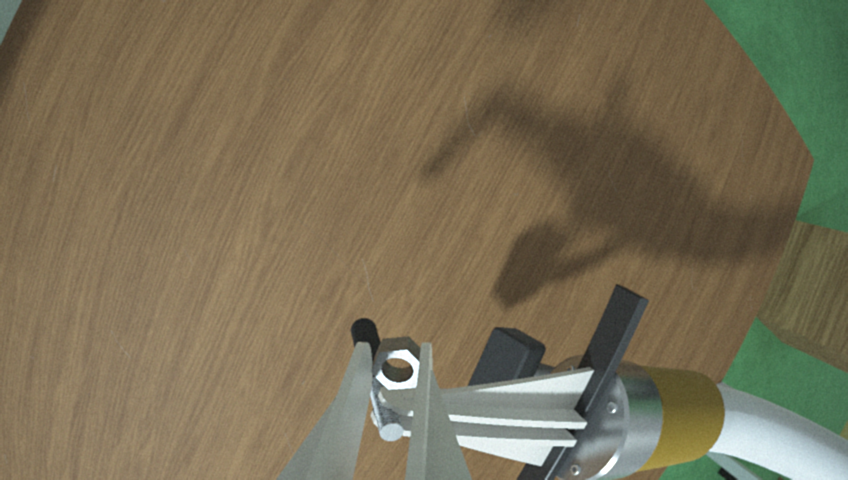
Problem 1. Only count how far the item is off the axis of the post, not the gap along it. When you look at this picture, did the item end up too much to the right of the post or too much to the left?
right
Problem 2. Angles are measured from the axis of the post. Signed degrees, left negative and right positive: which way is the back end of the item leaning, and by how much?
-18°
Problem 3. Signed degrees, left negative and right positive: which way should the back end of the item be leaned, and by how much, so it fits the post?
+18°
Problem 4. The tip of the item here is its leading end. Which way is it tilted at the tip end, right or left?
right
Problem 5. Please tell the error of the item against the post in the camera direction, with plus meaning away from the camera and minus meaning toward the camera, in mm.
-29 mm
